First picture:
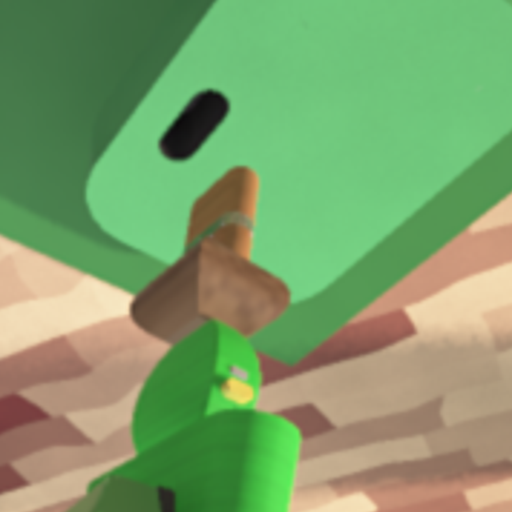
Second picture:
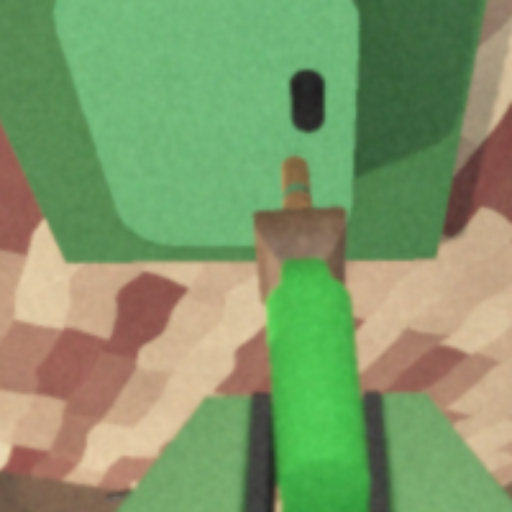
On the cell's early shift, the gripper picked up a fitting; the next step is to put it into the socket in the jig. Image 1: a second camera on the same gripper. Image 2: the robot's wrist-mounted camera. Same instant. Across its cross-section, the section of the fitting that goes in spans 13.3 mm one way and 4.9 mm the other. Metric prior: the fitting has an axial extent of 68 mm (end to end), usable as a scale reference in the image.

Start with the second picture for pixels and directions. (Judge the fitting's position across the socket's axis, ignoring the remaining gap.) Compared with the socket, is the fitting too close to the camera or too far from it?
Too far
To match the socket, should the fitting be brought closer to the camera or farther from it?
Closer
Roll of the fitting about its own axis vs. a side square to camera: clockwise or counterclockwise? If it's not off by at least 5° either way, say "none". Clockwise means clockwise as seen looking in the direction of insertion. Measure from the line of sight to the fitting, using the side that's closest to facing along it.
none
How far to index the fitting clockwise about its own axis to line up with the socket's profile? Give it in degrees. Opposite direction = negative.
0
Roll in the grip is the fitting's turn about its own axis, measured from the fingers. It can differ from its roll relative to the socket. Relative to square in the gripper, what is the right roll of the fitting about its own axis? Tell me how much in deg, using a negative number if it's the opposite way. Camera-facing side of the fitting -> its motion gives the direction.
0
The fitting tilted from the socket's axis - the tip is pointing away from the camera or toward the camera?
Away
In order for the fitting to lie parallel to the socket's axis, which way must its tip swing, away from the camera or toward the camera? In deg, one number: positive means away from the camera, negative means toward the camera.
-10
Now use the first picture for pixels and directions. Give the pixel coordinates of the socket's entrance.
[193, 127]
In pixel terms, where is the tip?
[224, 193]
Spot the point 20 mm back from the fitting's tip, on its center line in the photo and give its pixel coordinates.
[207, 301]
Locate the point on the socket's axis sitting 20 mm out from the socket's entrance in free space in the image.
[196, 208]
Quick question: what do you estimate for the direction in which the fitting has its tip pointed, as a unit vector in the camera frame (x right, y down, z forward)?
[0.13, -0.84, 0.52]
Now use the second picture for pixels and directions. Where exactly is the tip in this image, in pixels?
[295, 185]
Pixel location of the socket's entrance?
[307, 102]
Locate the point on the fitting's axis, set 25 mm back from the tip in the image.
[302, 277]
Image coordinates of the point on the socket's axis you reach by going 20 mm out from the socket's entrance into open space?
[307, 174]
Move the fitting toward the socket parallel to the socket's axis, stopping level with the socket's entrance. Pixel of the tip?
[296, 118]
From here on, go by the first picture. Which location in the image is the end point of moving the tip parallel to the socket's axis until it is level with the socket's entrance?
[218, 116]
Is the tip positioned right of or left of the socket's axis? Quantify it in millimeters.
Right, 4.2 mm
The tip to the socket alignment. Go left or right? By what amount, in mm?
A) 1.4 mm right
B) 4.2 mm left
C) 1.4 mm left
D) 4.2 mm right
B
